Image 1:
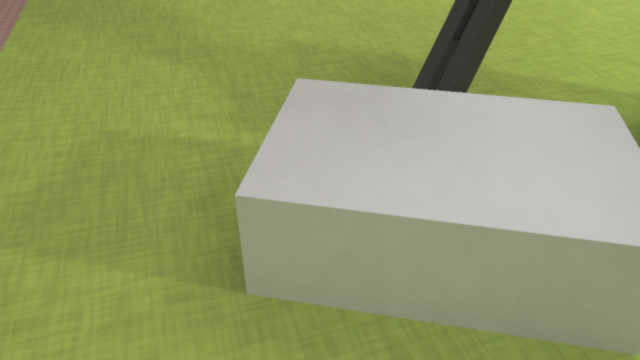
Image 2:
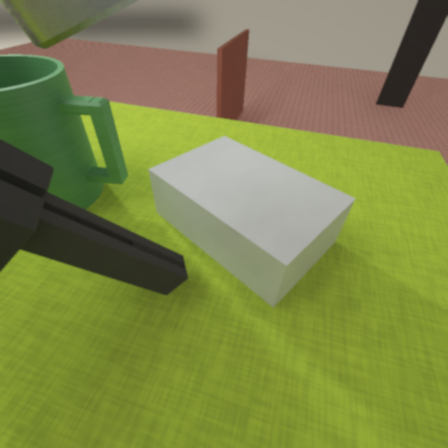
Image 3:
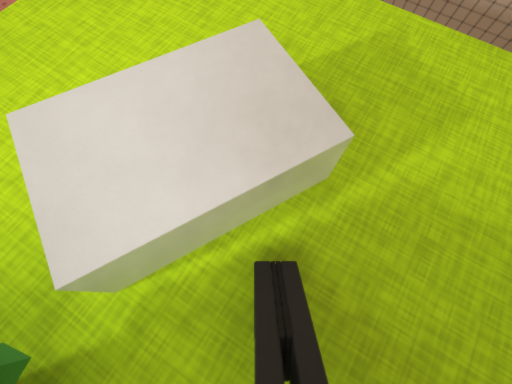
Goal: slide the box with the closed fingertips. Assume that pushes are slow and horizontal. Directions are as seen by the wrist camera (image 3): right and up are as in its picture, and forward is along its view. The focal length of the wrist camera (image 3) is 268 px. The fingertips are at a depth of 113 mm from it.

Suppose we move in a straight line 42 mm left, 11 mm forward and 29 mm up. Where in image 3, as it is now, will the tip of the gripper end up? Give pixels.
(182, 209)

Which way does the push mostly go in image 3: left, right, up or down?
left

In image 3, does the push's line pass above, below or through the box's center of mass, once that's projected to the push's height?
Below it

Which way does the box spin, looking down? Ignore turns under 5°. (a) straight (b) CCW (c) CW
c
